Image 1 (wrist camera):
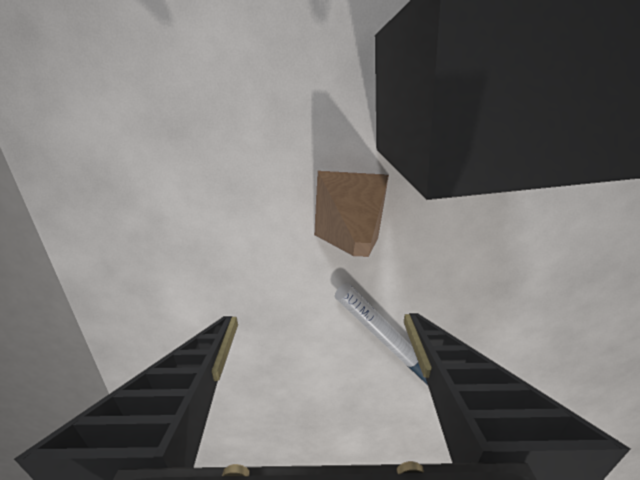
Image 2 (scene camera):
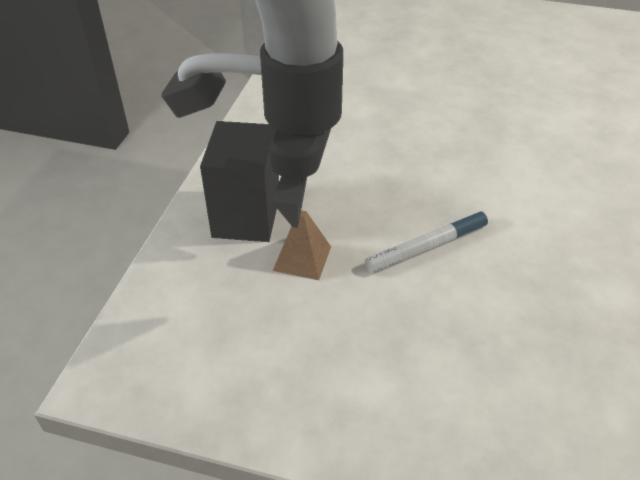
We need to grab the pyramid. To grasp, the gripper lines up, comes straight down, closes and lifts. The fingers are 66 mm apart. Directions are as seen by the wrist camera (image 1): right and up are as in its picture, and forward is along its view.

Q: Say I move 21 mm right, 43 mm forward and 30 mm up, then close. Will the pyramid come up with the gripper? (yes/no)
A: yes

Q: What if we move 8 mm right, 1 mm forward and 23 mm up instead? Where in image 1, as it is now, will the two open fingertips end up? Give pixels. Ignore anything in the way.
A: (257, 261) and (422, 259)

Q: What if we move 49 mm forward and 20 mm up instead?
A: (262, 260) and (378, 258)

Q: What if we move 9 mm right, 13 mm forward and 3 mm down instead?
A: (267, 318) and (416, 315)

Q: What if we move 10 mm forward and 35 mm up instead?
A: (244, 233) and (396, 231)

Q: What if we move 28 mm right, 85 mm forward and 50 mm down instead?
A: (312, 357) and (407, 356)

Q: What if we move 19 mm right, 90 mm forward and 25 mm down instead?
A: (300, 319) and (393, 317)

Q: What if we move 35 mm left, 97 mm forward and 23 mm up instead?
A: (227, 252) and (317, 251)

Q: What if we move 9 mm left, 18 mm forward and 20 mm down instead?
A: (229, 352) and (372, 350)
